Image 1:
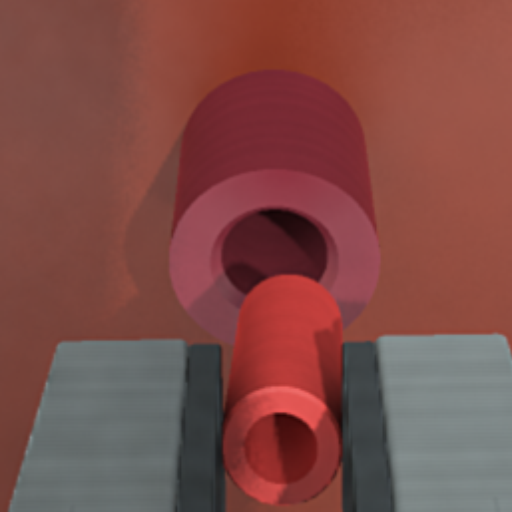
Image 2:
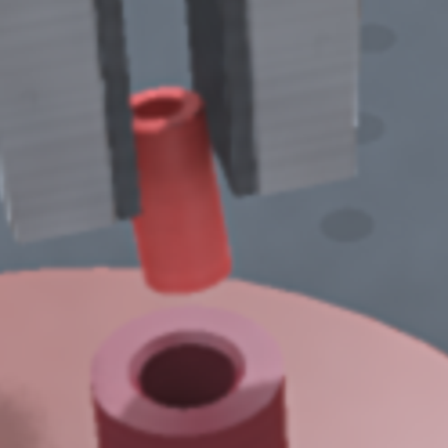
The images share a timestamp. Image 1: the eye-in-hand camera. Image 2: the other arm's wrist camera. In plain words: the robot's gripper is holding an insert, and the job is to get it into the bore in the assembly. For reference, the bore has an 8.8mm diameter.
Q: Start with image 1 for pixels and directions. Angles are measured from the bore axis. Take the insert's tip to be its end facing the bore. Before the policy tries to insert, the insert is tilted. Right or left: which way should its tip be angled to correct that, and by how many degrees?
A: Left, 3 degrees

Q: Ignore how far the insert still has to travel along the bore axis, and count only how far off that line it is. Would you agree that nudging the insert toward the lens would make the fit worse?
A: Yes

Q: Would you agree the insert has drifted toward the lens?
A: Yes

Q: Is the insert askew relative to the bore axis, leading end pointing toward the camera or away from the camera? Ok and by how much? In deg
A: away, 12°

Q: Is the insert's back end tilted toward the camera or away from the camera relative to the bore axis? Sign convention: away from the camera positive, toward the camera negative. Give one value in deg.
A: -12
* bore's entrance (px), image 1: [274, 262]
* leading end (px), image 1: [290, 325]
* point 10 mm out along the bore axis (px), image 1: [275, 347]
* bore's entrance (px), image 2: [186, 369]
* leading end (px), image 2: [187, 272]
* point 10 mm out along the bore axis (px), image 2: [179, 282]
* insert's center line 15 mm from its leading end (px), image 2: [159, 117]
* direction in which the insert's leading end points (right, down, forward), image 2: [0.12, 0.84, 0.53]
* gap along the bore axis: 10 mm
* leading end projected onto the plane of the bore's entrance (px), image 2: [194, 355]
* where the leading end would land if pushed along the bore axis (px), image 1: [288, 245]

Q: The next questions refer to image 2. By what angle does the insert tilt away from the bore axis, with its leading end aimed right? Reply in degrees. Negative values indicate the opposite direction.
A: 5

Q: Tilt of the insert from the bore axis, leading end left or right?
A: right
